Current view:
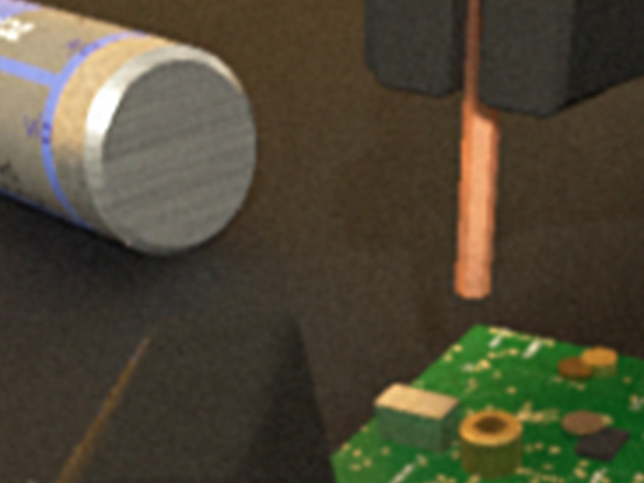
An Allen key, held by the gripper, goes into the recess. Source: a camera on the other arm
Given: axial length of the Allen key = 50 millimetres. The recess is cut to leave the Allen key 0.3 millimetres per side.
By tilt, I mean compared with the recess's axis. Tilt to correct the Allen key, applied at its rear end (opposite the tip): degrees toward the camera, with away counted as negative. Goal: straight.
4°
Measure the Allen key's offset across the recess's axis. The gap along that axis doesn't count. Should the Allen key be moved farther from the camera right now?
No
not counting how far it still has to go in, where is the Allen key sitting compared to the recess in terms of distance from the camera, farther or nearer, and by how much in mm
farther, 1.4 mm
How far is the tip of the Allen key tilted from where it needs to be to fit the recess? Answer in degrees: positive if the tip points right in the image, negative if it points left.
-5°
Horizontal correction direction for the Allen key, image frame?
right
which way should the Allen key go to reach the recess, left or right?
right
